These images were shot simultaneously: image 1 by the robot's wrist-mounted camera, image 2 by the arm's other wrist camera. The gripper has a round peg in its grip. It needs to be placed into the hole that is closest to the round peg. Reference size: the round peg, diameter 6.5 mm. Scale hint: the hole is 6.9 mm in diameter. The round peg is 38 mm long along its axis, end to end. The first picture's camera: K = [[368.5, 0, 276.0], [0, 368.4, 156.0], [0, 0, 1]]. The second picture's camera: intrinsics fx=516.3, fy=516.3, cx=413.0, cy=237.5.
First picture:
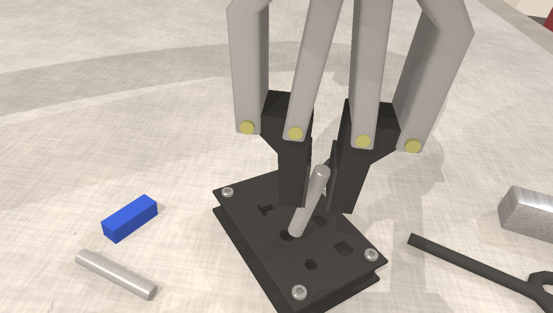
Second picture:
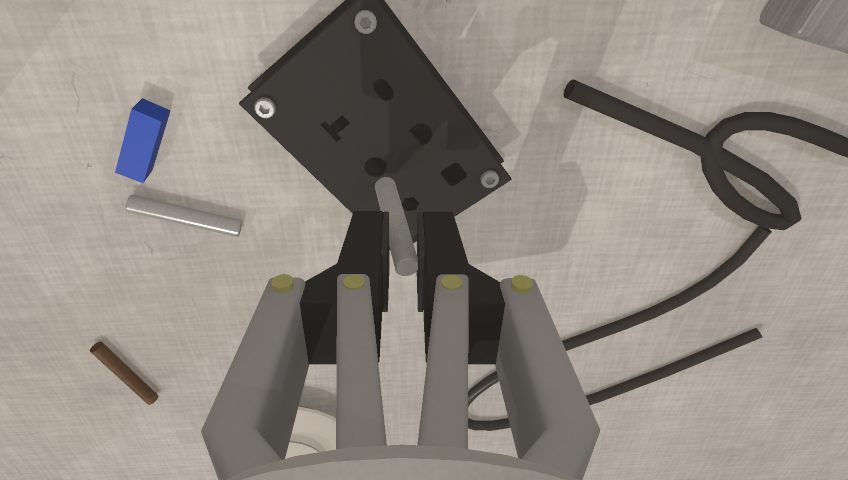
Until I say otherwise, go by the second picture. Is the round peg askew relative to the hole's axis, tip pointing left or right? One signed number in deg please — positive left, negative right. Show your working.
Tip at [385, 185]
30 mm back along its center line: [401, 246]
If it were straight, that would be at [386, 241]
The difference has a component of 15.5 px right
At about 3.7 px/mm, that's 15.5 / 3.7 = 4.2 mm
Its tail end leans asin(4.2 / 30) = 8° that way, so its tip points left
Answer: 8
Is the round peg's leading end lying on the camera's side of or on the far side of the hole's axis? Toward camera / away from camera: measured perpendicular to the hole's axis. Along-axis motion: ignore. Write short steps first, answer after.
The second picture: tip at [385, 185], hole at [375, 167]
The first picture: tip at [295, 231], hole at [287, 234]
Let g be the gap along the axis, d the offset away from the second picture's camera, and s the offset to the right in the second picture
s ≈ 2.8 mm
In the second picture it looks 5.5 mm out along the axis: 0.48 g + 0.88 d - 0.02 s = 5.5
In the first picture it looks 1.9 mm out along the axis: 0.66 g - 0.75 d + 0.04 s = 1.9
Solving: g = 6.1 mm, d = 3.0 mm
Answer: Far side
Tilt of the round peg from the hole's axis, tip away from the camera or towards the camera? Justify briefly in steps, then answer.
If it were straight, the round peg would be seen about 30° from end-on
It's seen about 35° from end-on
Its tail end leans 35 - 30 = 5° away from the camera, so its tip points towards the camera
Answer: Towards
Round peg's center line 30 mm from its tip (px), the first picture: [316, 185]
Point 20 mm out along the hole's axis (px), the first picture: [293, 202]
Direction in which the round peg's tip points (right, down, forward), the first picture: [-0.24, 0.72, 0.65]
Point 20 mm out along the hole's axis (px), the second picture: [375, 200]
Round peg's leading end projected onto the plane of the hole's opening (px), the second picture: [384, 175]
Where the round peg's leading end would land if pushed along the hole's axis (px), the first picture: [293, 240]
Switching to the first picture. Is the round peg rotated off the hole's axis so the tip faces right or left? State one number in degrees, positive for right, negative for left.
-8
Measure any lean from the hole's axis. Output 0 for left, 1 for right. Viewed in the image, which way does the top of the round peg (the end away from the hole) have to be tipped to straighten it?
0
